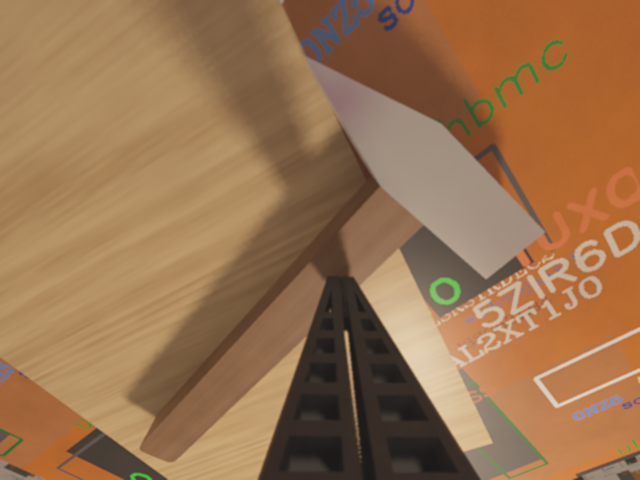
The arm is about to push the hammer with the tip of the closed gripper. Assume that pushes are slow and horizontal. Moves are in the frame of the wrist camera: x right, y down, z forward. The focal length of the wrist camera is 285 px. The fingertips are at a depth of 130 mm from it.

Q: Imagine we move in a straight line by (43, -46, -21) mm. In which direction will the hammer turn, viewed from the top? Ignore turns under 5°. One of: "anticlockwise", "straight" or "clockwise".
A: straight

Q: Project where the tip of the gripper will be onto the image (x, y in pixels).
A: (455, 171)
